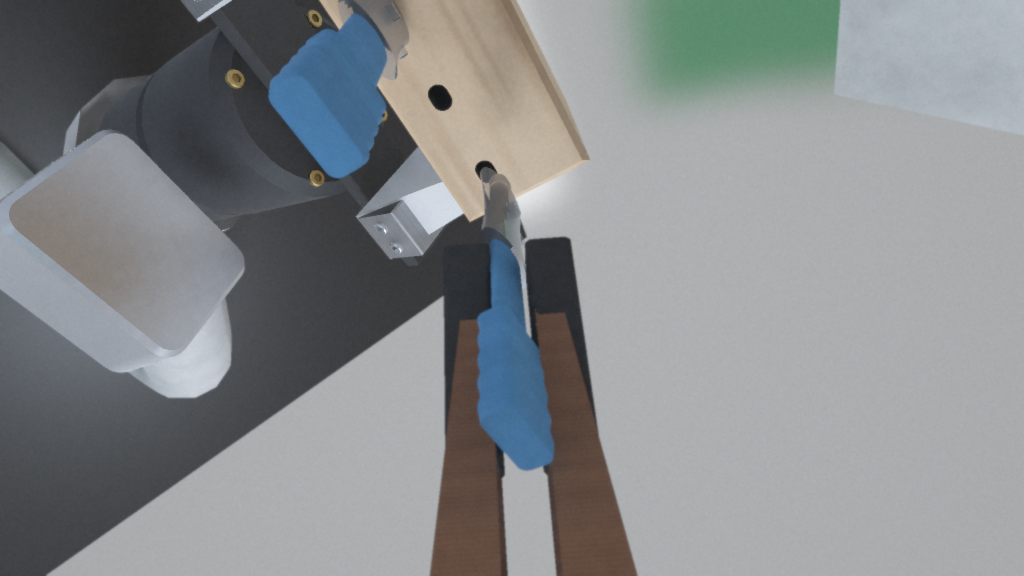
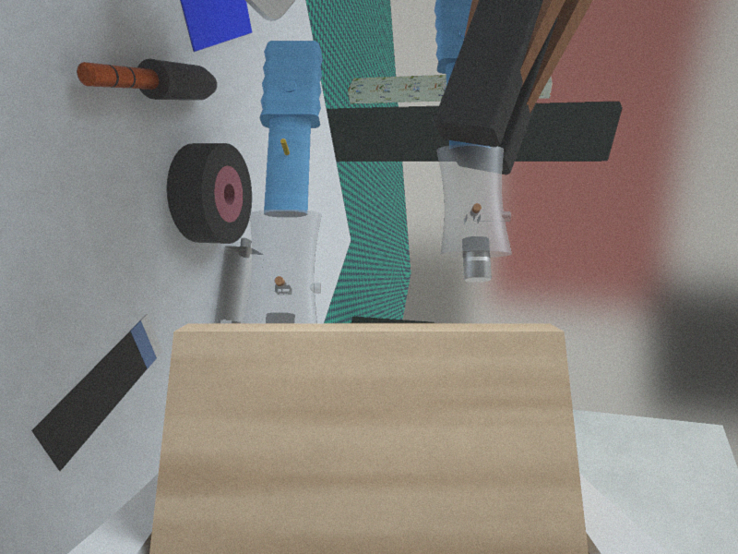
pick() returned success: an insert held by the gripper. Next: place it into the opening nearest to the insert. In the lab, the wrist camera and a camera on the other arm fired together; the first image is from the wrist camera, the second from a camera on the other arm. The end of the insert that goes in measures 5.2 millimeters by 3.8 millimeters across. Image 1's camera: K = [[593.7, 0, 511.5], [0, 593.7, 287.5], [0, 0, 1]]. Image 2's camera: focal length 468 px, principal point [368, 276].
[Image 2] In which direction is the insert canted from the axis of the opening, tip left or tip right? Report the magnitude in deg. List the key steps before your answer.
Tip at [477, 279]
50 mm back along its center line: [464, 56]
If it were straight, that would be at [463, 58]
The difference has a component of 0.6 px right
At about 4.73 px/mm, that's 0.6 / 4.73 = 0.1 mm
Its rear end leans asin(0.1 / 50) = 0° that way
Answer: 0 deg

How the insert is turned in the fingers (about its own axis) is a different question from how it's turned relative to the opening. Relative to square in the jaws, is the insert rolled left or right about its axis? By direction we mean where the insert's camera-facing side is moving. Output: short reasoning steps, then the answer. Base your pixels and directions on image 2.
Across its tip, its midline runs from [464, 279] to [491, 279]
Square in the fingers, that would run from [464, 281] to [491, 278]
So it's rolled about 25° right
Answer: right

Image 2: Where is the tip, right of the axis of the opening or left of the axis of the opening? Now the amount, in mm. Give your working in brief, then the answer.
Tip at [477, 279], opening at [487, 331]
Gap along the axis ≈ 10.4 mm
Pushed straight in, it lands at [481, 333]
Its miss has a component of 6.6 px left
Scale that way ≈ 5.65 px/mm
Offset = 6.6 / 5.65 = 1.2 mm
Answer: left, 1.2 mm

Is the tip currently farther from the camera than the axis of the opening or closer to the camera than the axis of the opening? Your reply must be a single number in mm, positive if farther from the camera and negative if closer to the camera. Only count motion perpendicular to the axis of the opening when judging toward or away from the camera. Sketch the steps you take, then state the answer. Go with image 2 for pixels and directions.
Image 2: tip at [477, 279], opening at [487, 331]
Image 1: tip at [500, 184], opening at [486, 171]
Let g be the gap along the axis, d the offset away from image 2's camera, and s the offset to the right in image 2
s ≈ -1.2 mm
In image 2 it looks 9.8 mm out along the axis: 0.99 g - 0.14 d = 9.8
In image 1 it looks 2.7 mm across the axis (right is positive): 0.97 d + 0.23 s = 2.7
Solving: g = 10.3 mm, d = 3.1 mm
Answer: 3.1

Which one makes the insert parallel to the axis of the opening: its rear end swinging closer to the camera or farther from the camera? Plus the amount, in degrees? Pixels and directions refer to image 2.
farther, 1 deg

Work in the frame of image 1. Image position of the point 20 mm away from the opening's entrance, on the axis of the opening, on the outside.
[488, 216]

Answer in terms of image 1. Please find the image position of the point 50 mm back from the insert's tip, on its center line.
[511, 350]

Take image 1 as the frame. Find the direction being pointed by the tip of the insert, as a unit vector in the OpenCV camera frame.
[-0.05, -0.59, 0.81]

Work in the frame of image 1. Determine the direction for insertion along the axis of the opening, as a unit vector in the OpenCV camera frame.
[-0.06, -0.58, 0.81]

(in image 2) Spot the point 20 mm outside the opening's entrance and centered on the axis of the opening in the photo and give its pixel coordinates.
[480, 226]

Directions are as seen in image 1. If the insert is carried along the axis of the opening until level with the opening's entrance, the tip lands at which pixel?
[498, 163]
